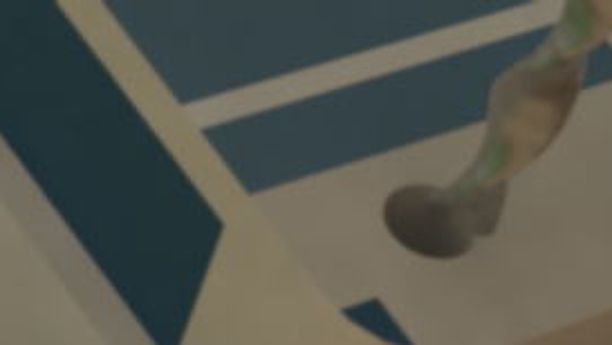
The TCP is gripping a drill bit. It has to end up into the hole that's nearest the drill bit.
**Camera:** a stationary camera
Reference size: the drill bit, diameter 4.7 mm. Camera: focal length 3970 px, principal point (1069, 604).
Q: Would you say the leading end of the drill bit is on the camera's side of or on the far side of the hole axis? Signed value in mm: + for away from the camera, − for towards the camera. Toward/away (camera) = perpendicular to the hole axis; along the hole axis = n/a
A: -0.3
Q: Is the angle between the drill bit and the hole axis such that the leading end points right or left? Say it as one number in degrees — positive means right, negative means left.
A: -6
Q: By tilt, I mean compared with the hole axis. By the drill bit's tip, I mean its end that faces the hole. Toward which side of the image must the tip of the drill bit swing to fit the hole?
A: Right
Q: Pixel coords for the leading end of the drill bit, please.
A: (458, 217)
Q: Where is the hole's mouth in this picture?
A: (430, 221)
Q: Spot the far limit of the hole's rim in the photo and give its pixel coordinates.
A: (444, 189)
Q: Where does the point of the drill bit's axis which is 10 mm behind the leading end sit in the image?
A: (524, 111)
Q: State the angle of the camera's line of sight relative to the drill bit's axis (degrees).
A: 45
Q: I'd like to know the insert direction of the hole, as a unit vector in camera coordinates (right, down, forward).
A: [-0.39, 0.58, 0.72]
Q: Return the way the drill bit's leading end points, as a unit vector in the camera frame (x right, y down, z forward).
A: [-0.48, 0.54, 0.69]
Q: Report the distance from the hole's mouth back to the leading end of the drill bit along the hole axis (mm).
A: 1.6
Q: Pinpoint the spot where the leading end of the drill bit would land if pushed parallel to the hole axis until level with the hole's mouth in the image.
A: (451, 234)
